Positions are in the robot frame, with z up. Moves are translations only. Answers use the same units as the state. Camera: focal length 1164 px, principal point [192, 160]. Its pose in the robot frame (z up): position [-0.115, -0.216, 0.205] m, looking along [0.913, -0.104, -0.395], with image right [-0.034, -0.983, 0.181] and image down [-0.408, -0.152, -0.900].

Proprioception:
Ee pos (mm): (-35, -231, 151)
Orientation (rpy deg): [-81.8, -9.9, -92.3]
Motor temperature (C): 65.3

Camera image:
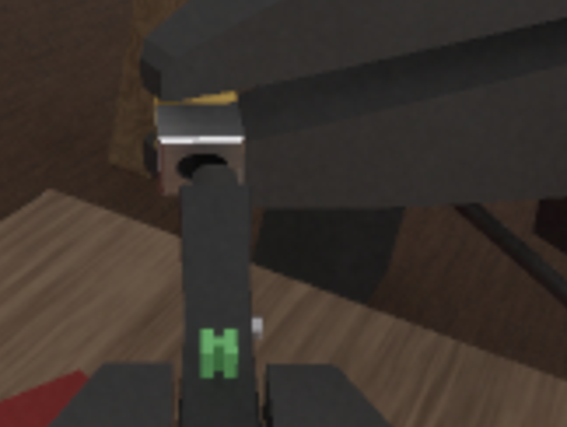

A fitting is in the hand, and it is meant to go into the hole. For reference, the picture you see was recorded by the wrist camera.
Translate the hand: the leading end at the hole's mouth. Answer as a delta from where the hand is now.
(1, 1, 0)
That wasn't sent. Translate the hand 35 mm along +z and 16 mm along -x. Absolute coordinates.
(-51, -231, 186)
